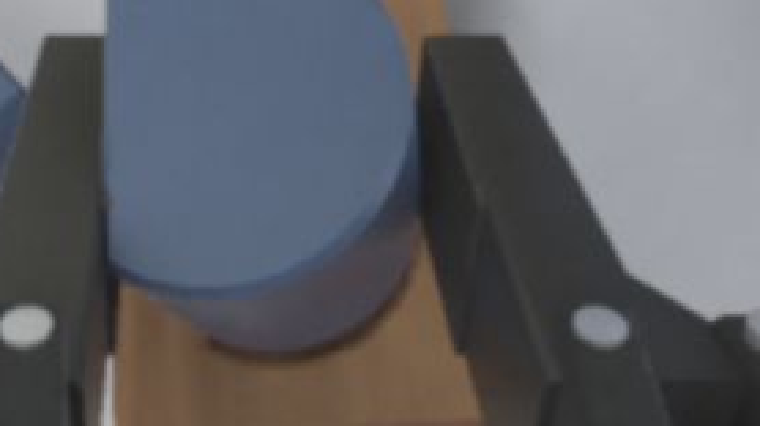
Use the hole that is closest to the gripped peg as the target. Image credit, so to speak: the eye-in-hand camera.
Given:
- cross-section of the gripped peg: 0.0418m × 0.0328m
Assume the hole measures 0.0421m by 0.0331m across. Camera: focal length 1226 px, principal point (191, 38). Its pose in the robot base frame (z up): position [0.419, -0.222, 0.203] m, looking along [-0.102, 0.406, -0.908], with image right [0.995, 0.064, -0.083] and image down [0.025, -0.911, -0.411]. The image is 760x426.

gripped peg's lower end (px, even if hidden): (273, 201)
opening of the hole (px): (274, 220)
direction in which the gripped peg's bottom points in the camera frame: [0.19, 0.34, 0.92]
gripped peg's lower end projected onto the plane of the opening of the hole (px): (274, 219)
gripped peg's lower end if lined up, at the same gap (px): (273, 201)
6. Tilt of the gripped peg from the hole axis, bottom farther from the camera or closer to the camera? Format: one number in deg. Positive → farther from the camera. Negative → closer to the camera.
4
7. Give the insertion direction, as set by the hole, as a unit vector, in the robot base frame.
[0.00, 0.00, -1.00]
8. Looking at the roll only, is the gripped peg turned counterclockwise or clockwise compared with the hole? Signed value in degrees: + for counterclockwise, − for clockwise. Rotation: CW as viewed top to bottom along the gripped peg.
-3
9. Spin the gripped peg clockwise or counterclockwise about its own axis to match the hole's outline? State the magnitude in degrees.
counterclockwise, 3 deg
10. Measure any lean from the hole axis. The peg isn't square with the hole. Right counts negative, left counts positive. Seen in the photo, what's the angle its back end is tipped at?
7°
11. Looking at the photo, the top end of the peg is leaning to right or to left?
left
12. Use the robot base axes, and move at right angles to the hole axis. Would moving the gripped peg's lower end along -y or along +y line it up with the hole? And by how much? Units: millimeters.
0 mm
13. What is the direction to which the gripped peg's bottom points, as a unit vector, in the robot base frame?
[0.11, 0.08, -0.99]
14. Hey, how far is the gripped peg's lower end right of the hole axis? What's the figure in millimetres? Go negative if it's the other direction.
0
